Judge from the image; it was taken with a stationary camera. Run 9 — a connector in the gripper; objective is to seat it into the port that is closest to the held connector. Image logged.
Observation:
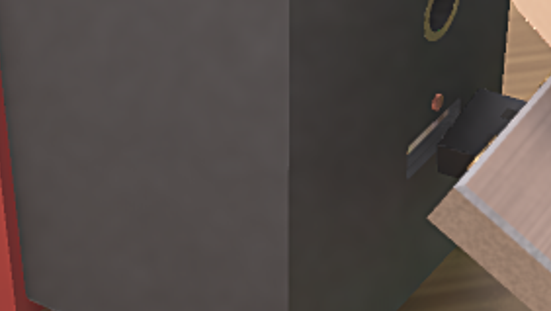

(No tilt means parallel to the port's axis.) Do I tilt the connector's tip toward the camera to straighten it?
No.

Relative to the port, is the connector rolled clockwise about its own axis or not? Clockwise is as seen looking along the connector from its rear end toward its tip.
no

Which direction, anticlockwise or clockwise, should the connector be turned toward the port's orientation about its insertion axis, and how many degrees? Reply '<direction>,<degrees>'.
clockwise,4.4

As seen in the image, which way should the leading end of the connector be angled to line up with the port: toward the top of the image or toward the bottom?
top

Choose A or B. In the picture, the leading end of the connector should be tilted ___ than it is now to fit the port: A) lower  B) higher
B

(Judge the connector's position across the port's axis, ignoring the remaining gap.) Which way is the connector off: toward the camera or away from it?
Away from the camera, 2.1 mm.

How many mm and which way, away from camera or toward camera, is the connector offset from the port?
2.1 mm away from the camera.
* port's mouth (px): (433, 138)
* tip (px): (457, 129)
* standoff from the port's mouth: 1.6 mm
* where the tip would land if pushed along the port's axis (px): (445, 124)
